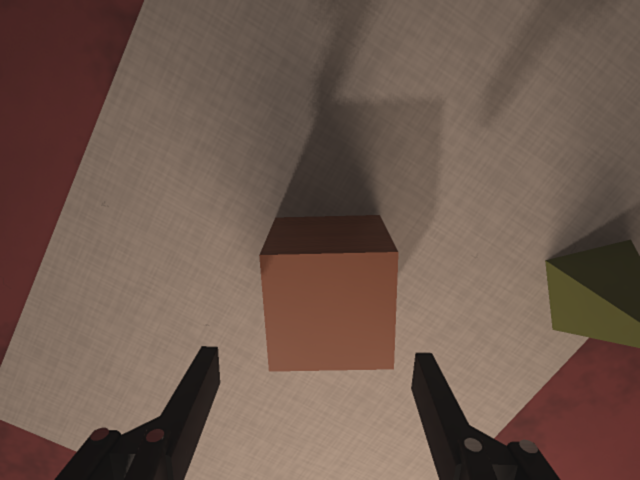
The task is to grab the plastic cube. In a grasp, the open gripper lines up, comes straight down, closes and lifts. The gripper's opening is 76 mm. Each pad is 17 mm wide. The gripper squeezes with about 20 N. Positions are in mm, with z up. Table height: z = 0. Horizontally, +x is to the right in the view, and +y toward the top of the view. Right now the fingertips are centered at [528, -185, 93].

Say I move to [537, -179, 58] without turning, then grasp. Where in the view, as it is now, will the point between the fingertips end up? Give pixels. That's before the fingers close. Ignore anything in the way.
[335, 311]

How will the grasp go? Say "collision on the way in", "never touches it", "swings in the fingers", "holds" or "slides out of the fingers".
holds

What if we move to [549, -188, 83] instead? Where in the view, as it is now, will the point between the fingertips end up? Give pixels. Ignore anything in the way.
[367, 358]

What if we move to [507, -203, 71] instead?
[270, 371]

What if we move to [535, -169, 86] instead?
[334, 324]

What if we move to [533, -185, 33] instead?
[327, 297]

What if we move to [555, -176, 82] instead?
[382, 334]

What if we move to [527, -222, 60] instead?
[314, 388]

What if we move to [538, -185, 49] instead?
[336, 312]
